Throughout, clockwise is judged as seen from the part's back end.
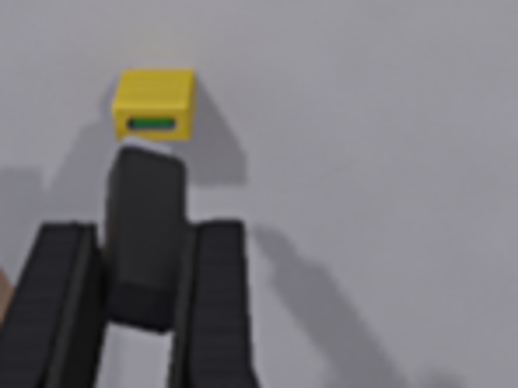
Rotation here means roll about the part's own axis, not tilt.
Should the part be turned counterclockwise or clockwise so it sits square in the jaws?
Counterclockwise
